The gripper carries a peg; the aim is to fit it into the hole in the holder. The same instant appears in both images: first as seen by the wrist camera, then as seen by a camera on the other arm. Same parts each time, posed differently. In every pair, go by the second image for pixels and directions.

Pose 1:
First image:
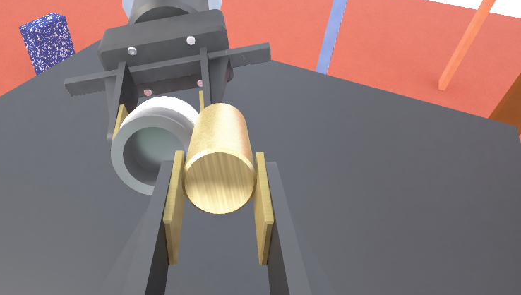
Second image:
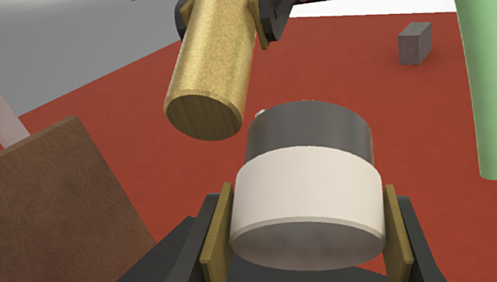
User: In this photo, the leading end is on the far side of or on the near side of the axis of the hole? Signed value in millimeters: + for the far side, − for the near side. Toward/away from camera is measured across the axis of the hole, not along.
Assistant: -2.9
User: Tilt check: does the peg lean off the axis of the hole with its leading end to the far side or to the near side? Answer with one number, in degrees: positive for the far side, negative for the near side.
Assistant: -3
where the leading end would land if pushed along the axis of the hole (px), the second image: [202, 121]

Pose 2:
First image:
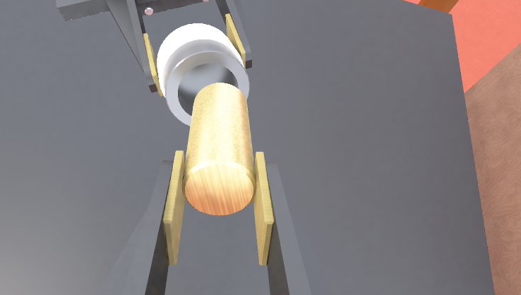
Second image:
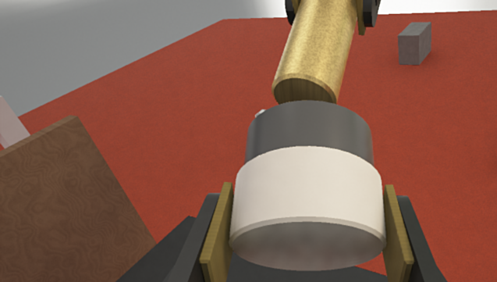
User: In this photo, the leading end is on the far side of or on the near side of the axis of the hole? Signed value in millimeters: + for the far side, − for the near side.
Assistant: -0.7
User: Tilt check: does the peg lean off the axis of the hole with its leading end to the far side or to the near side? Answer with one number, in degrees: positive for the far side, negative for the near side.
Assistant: 2
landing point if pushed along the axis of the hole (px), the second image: [302, 139]

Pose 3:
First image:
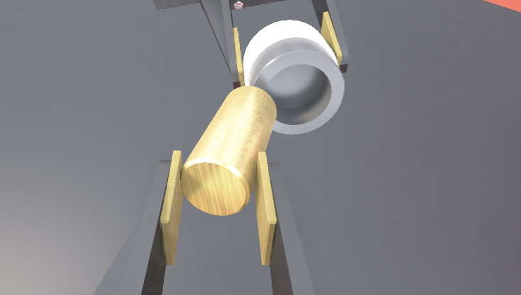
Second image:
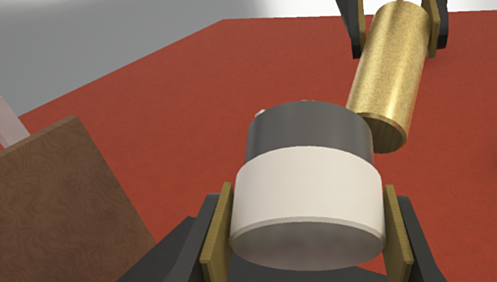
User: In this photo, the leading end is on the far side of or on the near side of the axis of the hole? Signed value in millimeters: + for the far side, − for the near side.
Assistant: 3.0
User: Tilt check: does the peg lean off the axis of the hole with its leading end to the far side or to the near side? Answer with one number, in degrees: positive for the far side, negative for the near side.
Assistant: 2
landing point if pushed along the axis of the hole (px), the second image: [372, 144]
